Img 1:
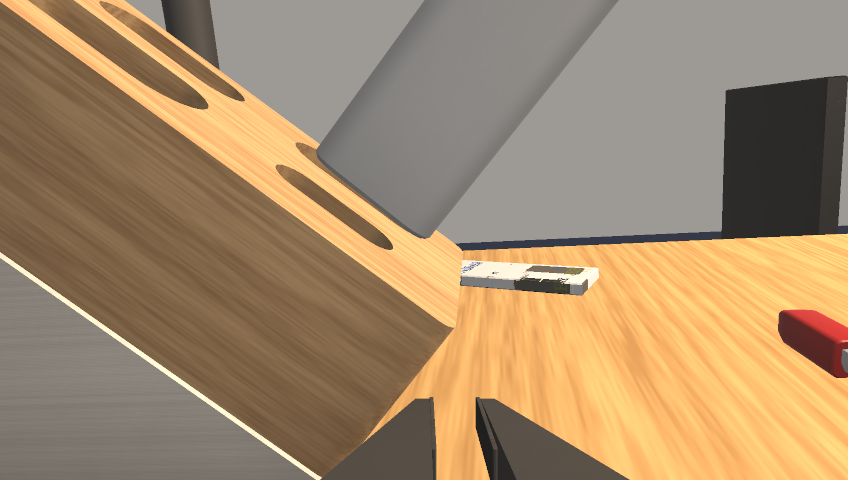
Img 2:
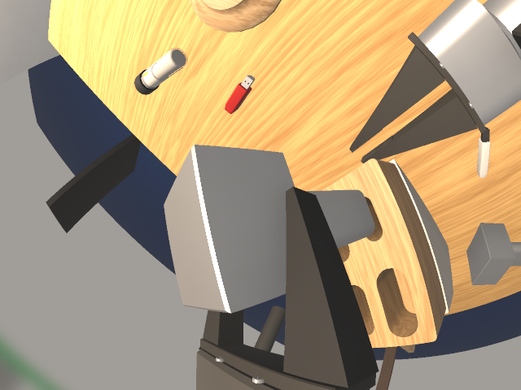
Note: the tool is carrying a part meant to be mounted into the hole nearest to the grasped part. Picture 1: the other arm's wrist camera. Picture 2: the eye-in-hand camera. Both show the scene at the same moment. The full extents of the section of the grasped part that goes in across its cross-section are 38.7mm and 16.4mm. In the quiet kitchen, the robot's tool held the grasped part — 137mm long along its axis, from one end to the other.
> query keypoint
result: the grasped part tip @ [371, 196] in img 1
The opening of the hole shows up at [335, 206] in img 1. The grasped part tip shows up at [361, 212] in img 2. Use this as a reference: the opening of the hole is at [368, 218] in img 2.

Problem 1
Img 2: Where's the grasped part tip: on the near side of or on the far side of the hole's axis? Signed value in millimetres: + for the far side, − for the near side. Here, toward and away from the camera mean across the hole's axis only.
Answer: +1
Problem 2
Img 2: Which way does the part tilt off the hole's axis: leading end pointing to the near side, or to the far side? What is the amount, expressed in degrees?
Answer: near side, 2 degrees
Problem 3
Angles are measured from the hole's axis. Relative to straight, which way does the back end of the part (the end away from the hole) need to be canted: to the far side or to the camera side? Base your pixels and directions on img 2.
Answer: Camera side
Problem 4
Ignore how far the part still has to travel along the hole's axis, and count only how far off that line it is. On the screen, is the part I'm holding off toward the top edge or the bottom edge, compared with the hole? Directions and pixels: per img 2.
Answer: top
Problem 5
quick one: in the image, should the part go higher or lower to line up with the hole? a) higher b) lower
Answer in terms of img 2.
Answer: b
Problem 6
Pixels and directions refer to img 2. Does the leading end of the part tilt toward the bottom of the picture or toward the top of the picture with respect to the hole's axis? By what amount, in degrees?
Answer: down, 1 degree
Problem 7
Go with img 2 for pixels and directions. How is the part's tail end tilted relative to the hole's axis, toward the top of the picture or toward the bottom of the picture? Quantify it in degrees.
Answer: up, 1 degree
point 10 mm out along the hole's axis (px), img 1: [355, 177]
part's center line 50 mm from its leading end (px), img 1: [487, 44]
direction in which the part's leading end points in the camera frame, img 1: [-0.61, 0.77, 0.18]
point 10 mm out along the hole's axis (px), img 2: [363, 220]
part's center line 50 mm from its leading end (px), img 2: [324, 220]
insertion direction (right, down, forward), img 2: [0.78, -0.05, 0.62]
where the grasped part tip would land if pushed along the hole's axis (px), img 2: [365, 211]
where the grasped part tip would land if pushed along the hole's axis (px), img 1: [354, 220]
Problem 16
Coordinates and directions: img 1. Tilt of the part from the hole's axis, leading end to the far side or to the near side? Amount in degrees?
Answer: near side, 1 degree
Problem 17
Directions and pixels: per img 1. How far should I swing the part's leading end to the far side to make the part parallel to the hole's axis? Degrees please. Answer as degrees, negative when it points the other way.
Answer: +1
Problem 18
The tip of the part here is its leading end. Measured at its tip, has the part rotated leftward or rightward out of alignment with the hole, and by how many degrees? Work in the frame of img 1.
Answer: Leftward, 2°
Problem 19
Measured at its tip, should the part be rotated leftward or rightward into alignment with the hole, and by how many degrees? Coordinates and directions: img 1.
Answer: Rightward, 2°
